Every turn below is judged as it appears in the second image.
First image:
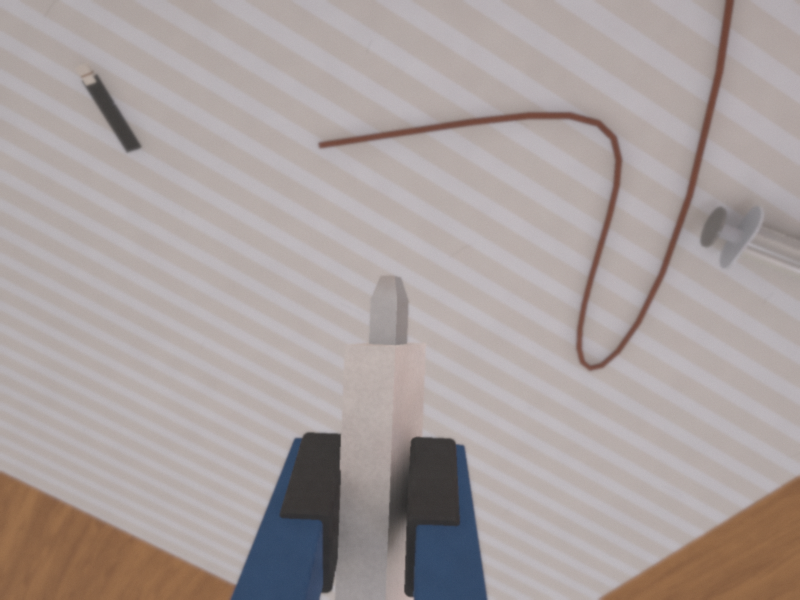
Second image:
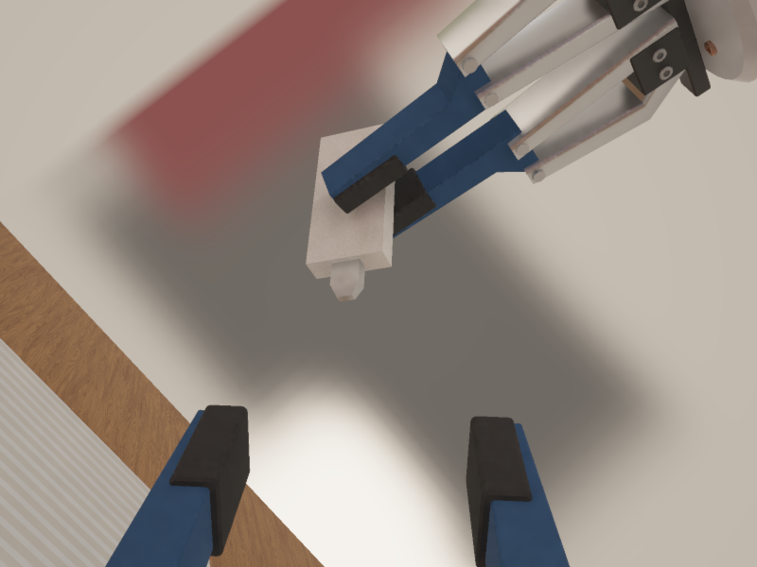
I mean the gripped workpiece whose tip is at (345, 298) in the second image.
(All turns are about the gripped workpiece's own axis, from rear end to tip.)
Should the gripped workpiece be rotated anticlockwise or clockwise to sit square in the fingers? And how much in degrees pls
anticlockwise, 12°

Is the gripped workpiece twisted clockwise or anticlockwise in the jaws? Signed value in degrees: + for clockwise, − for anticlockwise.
12
